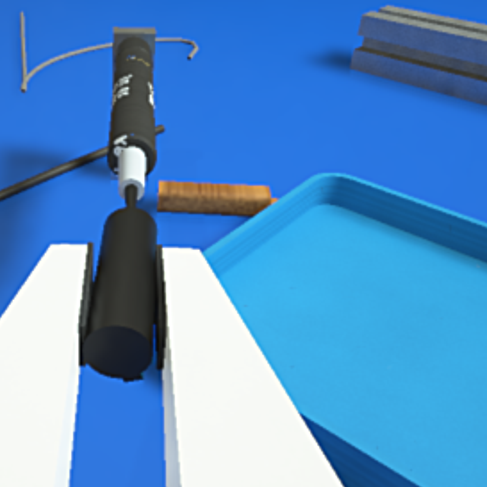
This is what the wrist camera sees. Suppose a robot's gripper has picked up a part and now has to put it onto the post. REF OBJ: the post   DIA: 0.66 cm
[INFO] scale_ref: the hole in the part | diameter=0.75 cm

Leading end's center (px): (130, 229)
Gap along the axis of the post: 12.4 mm
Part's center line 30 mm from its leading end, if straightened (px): (128, 337)
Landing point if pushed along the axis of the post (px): (131, 197)
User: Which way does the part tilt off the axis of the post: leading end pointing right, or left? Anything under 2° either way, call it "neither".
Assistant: Right
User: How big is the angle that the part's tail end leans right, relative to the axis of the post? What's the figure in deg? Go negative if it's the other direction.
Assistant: -3
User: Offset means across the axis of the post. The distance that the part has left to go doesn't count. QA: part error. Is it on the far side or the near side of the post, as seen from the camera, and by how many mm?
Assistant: Near side, 4.2 mm
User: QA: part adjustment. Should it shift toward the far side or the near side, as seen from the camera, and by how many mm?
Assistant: Far side, 4.2 mm
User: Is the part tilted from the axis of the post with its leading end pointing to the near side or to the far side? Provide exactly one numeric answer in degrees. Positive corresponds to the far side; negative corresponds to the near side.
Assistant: 1
